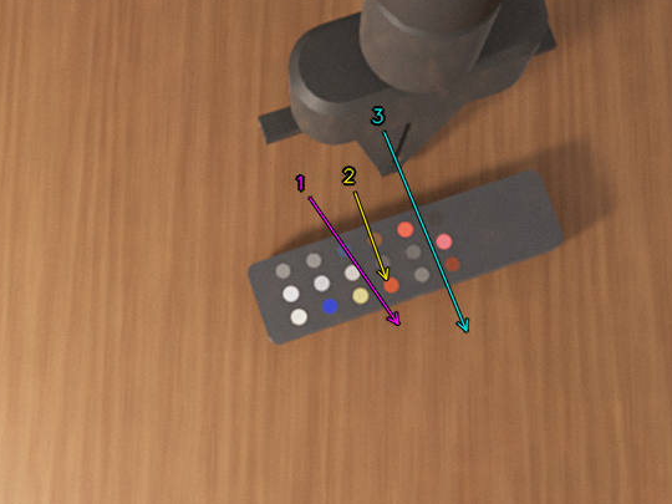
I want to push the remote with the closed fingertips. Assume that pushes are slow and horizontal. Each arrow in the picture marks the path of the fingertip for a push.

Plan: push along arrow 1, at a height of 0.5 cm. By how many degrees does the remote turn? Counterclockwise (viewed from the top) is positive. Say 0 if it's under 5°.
37
